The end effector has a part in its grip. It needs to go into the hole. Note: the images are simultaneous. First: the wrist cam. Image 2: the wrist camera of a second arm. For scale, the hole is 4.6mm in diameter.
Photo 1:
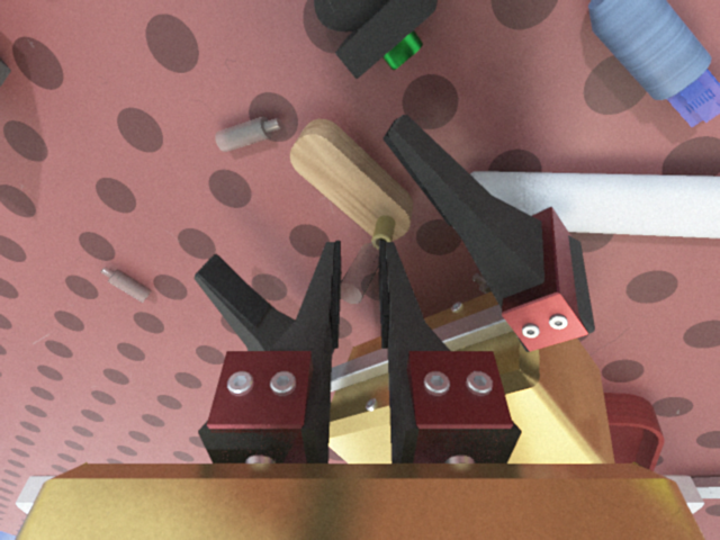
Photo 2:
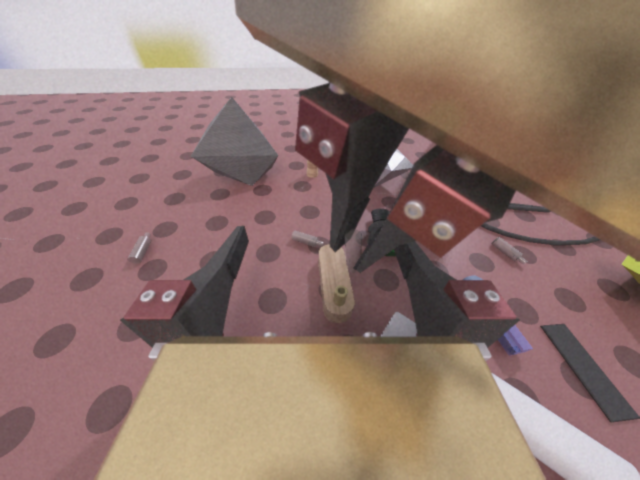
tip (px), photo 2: [353, 270]
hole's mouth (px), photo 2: [341, 290]
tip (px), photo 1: [377, 243]
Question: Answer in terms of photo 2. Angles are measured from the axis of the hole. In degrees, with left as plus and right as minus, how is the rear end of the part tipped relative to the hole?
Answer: +9.7°
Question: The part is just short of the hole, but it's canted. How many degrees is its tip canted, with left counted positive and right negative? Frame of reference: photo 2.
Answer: -9.7°
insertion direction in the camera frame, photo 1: [0.17, -0.66, 0.73]
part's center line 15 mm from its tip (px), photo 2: [353, 251]
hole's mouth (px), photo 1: [381, 242]
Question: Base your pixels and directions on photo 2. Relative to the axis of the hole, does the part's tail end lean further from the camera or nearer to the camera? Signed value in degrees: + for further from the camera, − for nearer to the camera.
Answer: 4.6
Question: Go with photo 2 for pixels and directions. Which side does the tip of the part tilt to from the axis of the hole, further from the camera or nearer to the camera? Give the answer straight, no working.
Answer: nearer
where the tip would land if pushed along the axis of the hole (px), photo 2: [350, 281]
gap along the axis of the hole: 0.0116 m
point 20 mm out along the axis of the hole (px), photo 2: [345, 272]
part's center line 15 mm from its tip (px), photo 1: [362, 269]
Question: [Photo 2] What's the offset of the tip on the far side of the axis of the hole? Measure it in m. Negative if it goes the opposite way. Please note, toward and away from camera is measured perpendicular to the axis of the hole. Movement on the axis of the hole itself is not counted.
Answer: 0.0081
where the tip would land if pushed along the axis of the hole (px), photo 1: [382, 223]
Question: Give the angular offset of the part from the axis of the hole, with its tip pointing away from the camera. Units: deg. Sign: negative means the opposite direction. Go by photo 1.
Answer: -1.6
